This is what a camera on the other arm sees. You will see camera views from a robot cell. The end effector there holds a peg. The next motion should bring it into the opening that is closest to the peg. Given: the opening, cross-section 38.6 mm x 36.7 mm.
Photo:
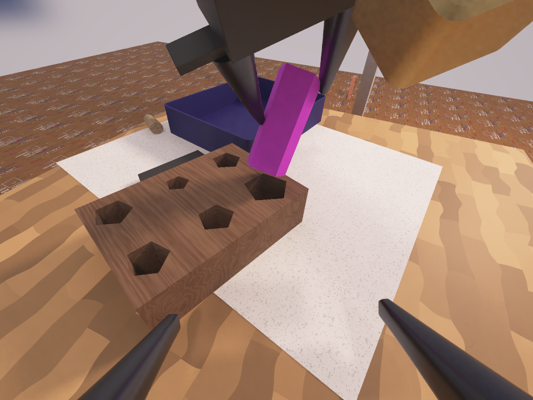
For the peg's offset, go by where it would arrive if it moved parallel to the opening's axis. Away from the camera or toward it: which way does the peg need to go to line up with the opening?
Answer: toward
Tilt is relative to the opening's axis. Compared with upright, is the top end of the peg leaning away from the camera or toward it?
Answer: away
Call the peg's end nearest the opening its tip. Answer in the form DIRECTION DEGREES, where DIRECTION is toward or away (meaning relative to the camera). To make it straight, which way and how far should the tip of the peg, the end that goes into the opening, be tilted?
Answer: away 26
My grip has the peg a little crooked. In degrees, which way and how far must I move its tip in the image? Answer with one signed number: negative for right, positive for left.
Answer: -18°
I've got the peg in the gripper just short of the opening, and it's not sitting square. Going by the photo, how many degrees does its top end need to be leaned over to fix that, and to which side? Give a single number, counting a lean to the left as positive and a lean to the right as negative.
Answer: 18°
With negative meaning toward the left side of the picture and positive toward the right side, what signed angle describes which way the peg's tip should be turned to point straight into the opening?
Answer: +18°
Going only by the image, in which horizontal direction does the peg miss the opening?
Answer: Leftward
